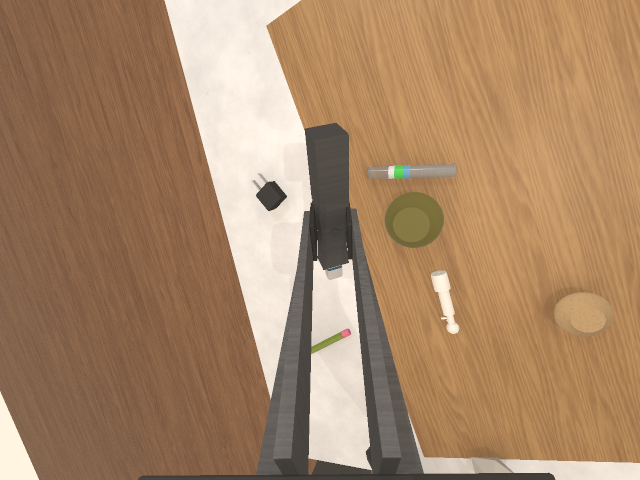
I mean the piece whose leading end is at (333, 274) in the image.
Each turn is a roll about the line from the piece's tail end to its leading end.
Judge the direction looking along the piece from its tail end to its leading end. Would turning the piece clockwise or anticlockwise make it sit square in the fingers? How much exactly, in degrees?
19° clockwise

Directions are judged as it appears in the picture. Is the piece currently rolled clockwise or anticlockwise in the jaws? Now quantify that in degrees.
19° anticlockwise

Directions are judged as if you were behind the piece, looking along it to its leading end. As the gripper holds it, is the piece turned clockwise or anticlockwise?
Anticlockwise
